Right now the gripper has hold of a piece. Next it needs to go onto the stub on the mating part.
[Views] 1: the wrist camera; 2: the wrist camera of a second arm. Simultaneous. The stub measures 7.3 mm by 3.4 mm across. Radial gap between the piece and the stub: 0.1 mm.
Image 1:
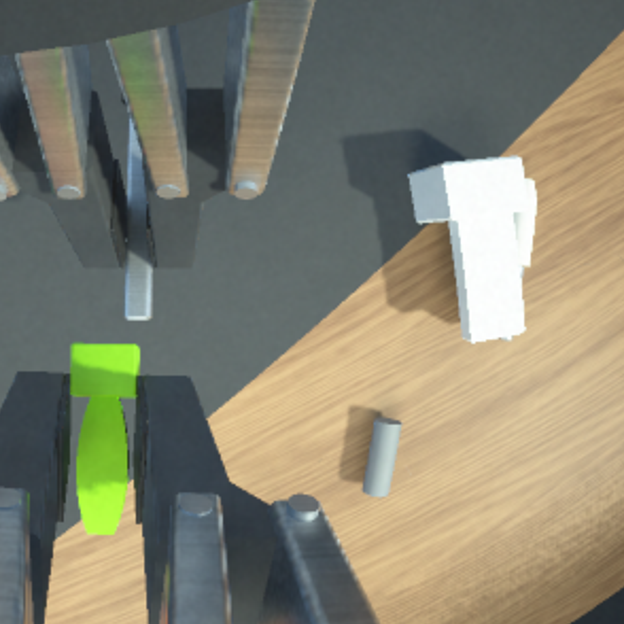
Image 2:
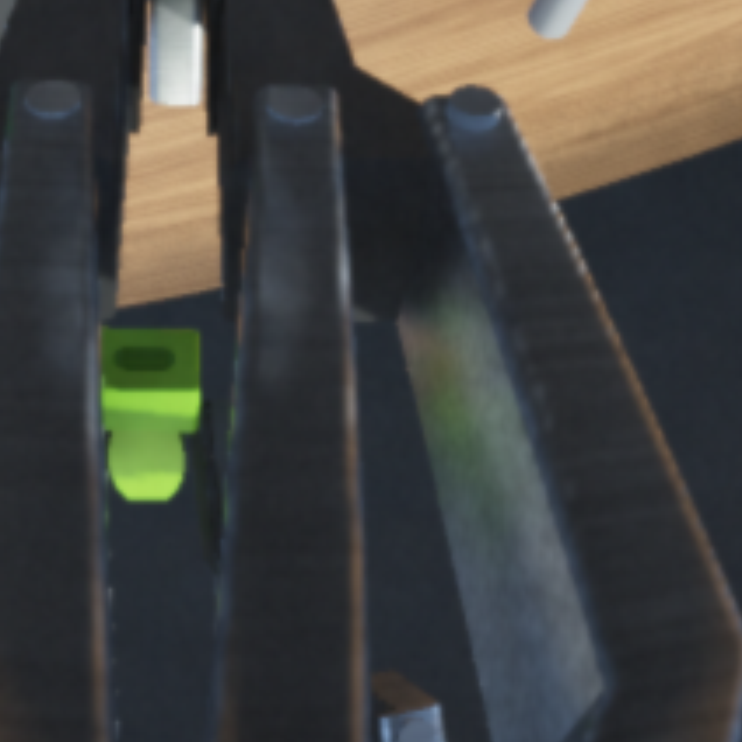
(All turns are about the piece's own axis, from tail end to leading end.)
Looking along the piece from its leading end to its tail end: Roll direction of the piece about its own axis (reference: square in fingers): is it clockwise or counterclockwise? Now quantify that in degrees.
clockwise, 7°
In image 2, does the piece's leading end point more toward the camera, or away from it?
toward
